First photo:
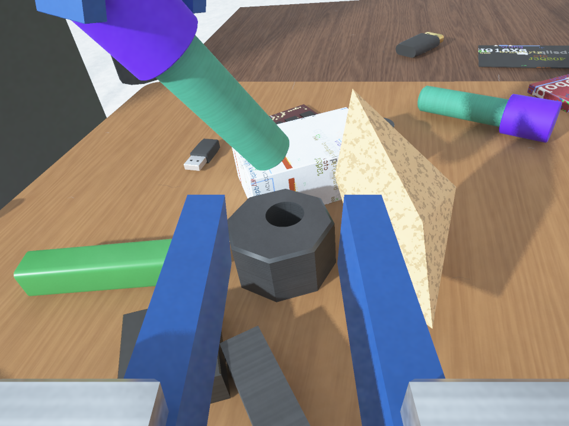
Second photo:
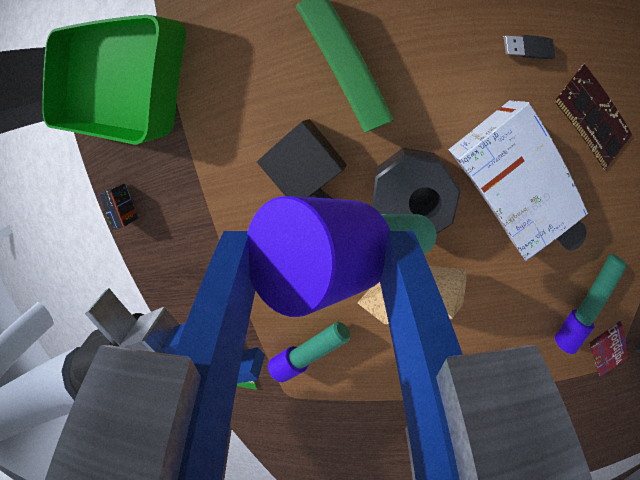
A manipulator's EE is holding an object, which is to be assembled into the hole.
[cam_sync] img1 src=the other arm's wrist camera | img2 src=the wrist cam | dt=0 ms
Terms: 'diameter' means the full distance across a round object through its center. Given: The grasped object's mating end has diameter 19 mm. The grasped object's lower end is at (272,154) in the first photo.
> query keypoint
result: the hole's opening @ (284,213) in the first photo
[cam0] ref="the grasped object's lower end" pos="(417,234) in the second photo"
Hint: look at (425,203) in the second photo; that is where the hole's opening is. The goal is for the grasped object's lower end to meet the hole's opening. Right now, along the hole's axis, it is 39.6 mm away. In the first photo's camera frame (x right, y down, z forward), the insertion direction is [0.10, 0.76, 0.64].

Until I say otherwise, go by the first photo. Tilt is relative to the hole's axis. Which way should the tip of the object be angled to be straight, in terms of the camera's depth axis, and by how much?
Toward the camera, 13°
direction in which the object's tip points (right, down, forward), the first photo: [0.54, 0.46, 0.71]
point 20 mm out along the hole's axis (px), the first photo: (280,181)
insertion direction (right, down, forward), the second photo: [0.22, -0.45, 0.87]
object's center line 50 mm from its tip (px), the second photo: (368,243)
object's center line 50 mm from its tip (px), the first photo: (189,71)
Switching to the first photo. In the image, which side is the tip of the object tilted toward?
Right
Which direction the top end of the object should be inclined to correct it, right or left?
It should be inclined to the right.
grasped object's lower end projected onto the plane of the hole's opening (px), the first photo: (282,223)
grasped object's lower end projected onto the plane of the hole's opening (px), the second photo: (413,206)
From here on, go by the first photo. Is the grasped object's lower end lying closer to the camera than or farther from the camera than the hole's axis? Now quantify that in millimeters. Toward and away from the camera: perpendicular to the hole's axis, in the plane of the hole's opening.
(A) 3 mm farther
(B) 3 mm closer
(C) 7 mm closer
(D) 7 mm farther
C
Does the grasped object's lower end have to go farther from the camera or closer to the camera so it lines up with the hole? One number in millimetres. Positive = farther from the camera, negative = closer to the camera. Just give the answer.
+7
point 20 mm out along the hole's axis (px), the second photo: (428,216)
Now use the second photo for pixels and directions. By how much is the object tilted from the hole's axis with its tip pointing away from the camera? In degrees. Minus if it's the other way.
+26
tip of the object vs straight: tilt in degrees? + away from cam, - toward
+26°
